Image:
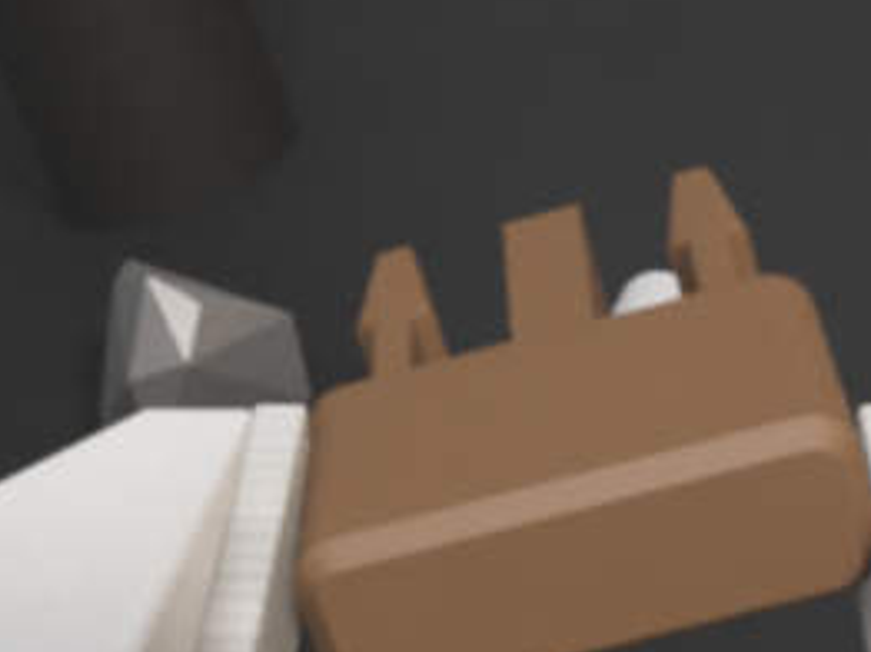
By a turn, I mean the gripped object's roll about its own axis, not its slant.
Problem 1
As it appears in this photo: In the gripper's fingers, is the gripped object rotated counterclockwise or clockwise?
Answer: Counterclockwise
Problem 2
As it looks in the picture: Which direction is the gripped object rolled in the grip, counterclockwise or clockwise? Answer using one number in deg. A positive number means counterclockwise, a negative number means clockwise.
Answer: 15
